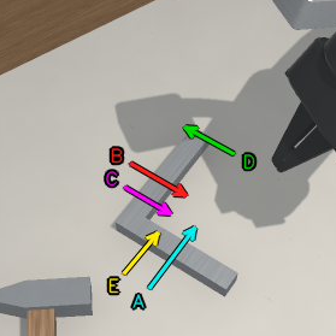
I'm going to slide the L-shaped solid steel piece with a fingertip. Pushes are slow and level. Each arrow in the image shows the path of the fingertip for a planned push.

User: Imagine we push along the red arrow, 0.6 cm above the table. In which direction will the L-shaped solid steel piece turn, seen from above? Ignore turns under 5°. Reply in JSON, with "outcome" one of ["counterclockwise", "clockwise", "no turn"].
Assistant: {"outcome": "clockwise"}
